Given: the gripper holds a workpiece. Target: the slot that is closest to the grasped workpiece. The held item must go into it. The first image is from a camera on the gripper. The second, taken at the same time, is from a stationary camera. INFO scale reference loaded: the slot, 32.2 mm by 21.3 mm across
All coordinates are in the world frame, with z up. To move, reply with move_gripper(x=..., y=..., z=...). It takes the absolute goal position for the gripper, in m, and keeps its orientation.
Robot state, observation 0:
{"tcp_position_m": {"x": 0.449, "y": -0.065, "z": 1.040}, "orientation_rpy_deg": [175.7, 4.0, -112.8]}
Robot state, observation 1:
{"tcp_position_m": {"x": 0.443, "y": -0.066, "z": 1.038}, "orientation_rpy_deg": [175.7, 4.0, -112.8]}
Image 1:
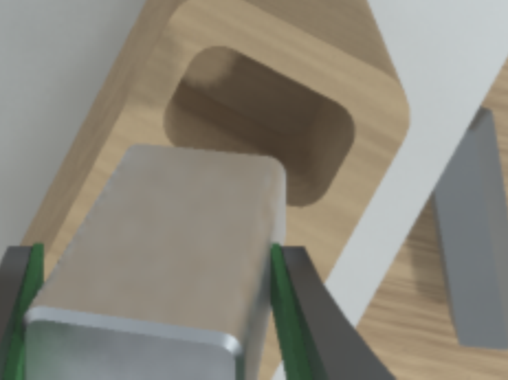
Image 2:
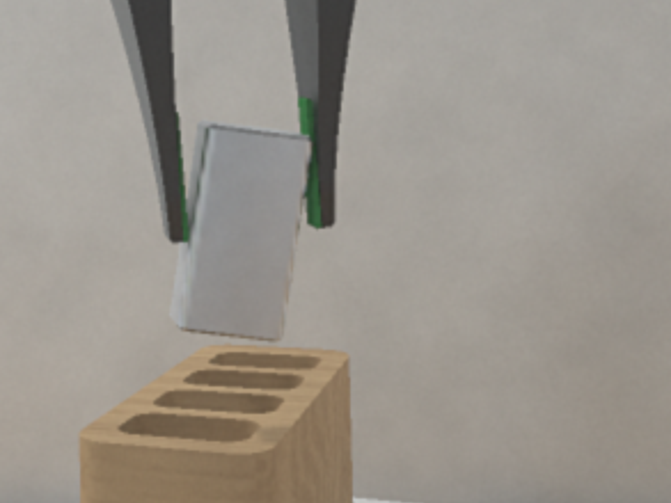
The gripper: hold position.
move_gripper(x=0.443, y=-0.066, z=1.038)
